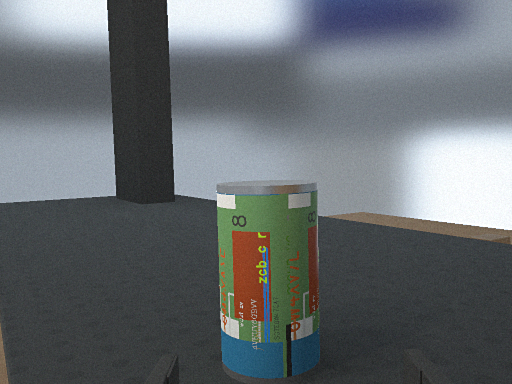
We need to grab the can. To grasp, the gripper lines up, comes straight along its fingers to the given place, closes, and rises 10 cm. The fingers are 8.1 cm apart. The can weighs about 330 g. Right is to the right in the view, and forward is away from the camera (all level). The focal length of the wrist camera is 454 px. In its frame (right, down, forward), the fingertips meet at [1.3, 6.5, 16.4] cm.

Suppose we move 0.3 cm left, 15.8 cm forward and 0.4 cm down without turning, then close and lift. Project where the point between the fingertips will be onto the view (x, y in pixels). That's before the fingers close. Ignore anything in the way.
[270, 273]

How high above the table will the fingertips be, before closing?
5.7 cm

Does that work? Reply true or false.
true

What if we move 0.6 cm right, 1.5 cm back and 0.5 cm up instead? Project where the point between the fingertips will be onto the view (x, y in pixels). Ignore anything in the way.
[311, 378]
